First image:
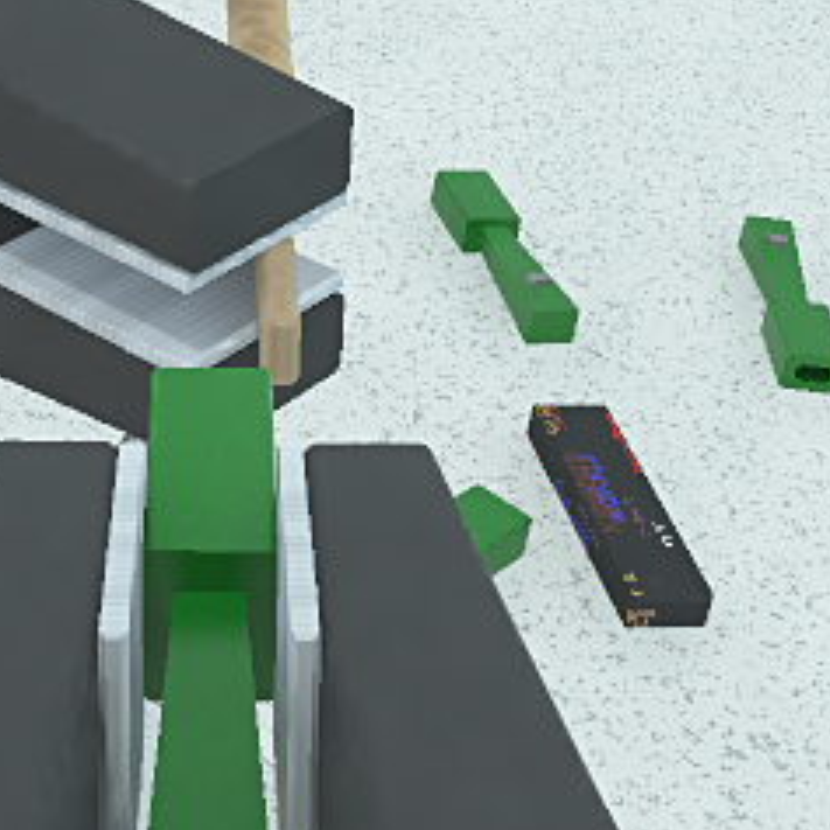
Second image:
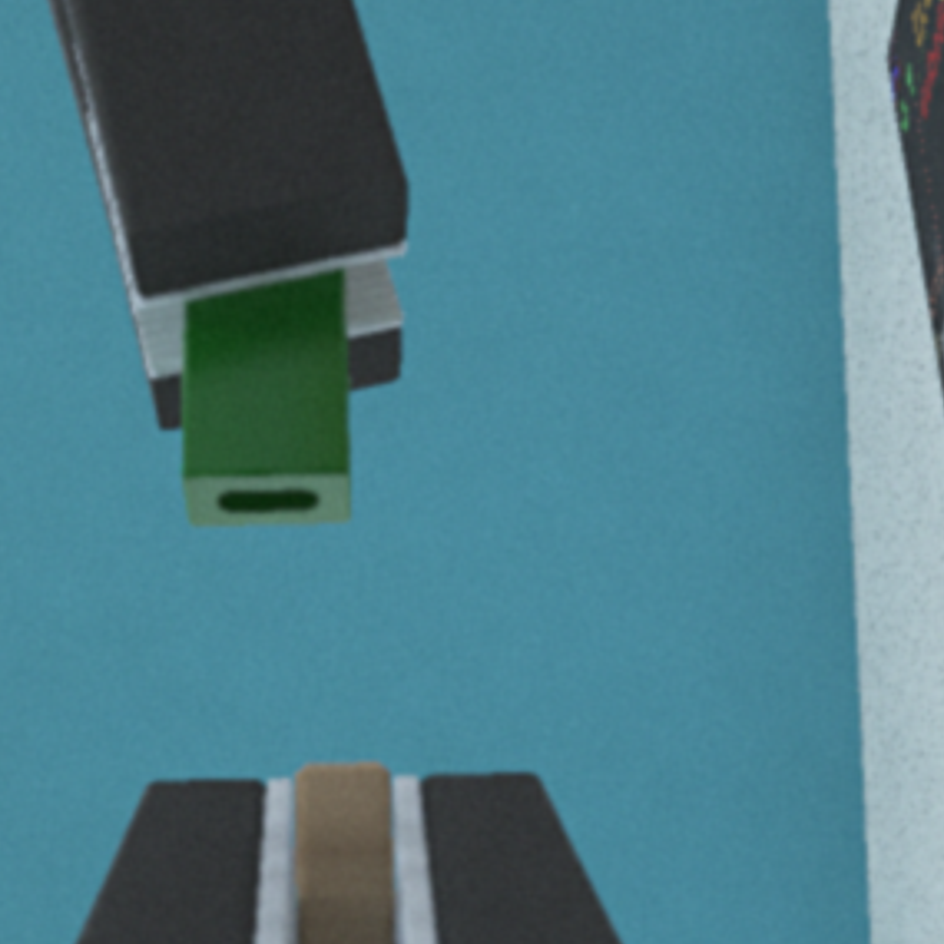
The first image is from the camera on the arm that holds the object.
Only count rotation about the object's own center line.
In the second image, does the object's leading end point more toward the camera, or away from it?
Toward
